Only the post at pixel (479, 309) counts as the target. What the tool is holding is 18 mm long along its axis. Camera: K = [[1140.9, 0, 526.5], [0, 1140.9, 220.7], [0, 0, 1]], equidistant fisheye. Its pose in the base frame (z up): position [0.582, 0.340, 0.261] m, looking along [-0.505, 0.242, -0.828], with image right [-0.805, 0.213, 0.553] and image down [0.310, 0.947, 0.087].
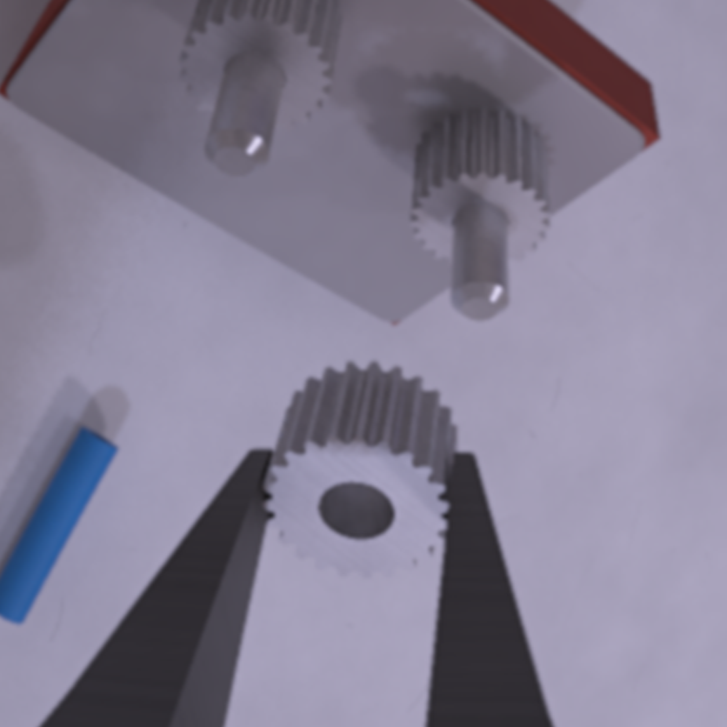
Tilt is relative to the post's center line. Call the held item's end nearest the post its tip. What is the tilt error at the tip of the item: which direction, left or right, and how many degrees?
Right, 3.0°

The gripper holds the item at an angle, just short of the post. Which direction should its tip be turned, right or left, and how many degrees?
Left, 3.0 degrees

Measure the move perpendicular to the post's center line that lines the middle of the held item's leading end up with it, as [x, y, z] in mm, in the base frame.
[-15.2, 13.3, 2.2]

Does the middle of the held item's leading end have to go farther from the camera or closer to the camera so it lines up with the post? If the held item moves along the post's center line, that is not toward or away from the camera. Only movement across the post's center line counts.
Farther

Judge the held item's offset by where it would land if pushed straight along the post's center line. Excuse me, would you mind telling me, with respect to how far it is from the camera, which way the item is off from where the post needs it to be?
Too near the camera

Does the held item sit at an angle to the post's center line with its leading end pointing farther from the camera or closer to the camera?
Farther

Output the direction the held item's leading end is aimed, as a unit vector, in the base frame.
[-0.59, -0.21, -0.78]
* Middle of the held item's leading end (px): [370, 433]
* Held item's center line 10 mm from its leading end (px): [363, 474]
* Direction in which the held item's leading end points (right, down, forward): [0.00, -0.45, 0.89]
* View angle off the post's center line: 51.0°

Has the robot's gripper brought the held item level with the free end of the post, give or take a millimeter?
No
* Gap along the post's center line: 34.1 mm
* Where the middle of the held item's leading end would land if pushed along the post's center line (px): [383, 266]
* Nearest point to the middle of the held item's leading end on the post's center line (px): [479, 472]
